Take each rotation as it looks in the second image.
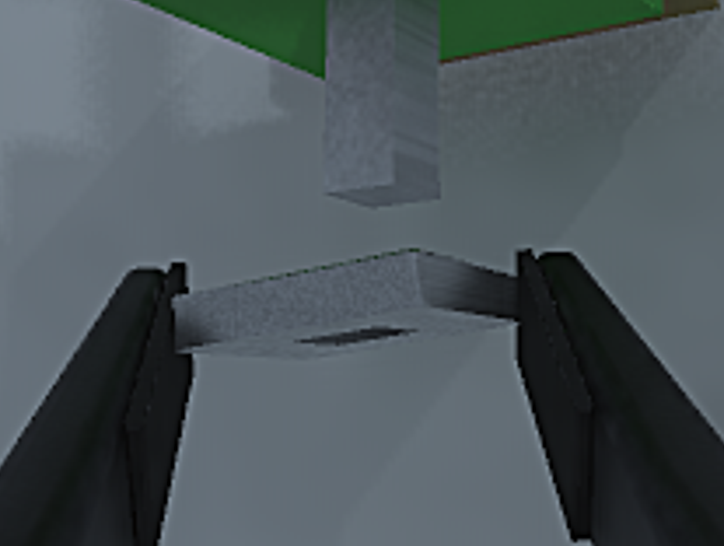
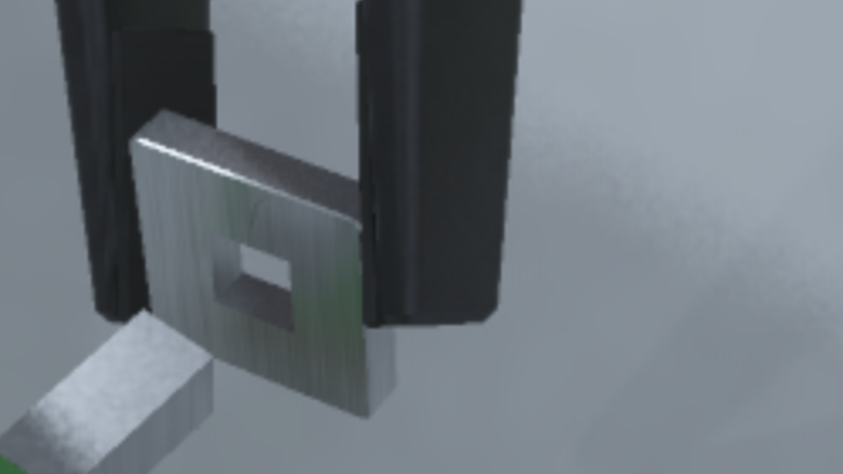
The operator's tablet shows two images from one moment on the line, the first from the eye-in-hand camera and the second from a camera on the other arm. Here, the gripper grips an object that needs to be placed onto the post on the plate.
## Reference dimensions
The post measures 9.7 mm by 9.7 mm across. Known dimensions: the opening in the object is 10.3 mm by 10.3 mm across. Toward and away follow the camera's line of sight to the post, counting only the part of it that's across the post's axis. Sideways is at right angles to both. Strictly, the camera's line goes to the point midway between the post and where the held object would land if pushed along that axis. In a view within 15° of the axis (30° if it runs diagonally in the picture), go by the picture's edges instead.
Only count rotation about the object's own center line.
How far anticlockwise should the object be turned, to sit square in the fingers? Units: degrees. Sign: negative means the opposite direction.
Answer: 27
